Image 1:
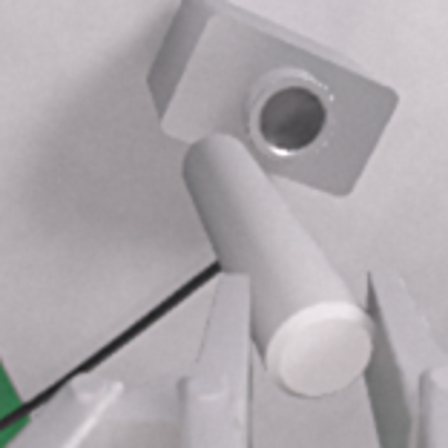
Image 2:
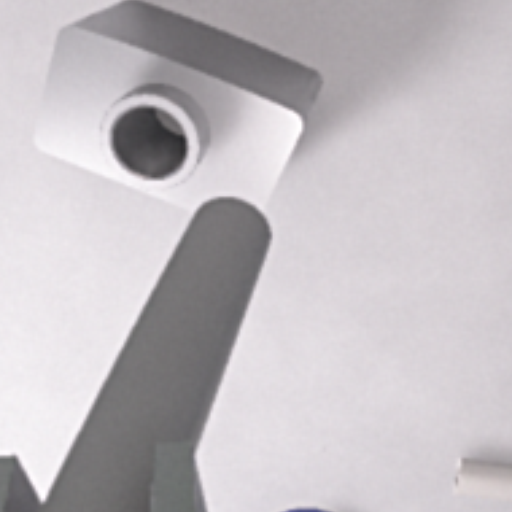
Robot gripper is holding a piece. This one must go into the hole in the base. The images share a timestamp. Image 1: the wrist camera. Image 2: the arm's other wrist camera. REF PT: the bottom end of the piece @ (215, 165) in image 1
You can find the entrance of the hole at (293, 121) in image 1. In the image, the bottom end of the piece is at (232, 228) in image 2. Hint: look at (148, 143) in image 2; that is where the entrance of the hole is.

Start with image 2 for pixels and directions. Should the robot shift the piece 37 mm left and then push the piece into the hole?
No. Tilt the piece's back end 3.5° up in the image, pivoting on its tip. Then make that move, and push it straight in.

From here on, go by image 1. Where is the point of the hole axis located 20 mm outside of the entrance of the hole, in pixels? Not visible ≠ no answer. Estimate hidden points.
(310, 141)

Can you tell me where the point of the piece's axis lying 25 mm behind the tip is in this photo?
(234, 198)

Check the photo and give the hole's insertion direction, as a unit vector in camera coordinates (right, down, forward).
[-0.25, -0.28, 0.93]

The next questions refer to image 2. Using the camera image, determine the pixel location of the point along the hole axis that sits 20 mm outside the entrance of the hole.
(124, 167)

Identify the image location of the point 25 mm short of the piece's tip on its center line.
(206, 287)

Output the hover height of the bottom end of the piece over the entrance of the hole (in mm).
45

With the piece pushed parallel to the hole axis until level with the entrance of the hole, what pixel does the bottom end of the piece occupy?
(267, 161)

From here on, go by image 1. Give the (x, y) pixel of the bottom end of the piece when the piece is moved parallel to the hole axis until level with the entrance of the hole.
(190, 112)
